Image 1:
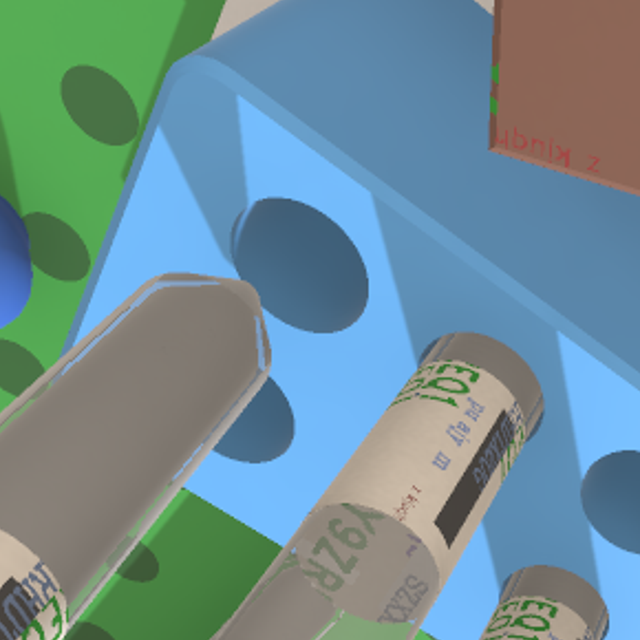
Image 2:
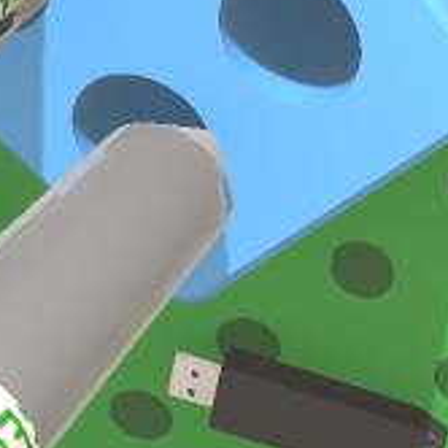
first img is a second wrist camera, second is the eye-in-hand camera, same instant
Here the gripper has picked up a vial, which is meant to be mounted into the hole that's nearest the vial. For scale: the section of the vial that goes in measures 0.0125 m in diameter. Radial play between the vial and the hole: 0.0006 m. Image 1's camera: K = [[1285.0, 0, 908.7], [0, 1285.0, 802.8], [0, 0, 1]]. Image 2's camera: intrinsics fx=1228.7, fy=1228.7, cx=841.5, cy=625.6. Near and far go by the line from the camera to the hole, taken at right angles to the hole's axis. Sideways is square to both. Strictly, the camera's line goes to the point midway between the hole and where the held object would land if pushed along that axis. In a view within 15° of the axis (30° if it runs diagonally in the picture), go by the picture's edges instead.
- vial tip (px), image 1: [242, 295]
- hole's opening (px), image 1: [300, 267]
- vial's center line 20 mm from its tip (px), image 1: [165, 378]
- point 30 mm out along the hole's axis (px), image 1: [155, 408]
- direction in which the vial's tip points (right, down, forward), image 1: [-0.04, -0.67, 0.74]
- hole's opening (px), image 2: [144, 140]
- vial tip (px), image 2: [205, 143]
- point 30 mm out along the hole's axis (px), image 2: [51, 266]
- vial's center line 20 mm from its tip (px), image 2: [131, 223]
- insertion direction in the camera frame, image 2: [-0.15, -0.66, 0.73]
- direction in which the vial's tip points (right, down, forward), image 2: [-0.04, -0.67, 0.74]
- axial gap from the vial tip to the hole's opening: 1.5 mm
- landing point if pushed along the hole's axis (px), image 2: [208, 138]
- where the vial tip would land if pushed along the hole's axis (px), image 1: [249, 289]
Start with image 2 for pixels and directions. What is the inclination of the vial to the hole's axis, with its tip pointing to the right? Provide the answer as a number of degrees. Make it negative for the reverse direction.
+6
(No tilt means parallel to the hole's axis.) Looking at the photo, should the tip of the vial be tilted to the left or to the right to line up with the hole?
To the left.
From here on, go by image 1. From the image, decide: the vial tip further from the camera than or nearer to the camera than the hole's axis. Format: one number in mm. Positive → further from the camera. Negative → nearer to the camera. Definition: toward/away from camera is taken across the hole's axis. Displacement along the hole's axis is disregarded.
+6.3
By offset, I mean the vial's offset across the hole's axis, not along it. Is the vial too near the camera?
No
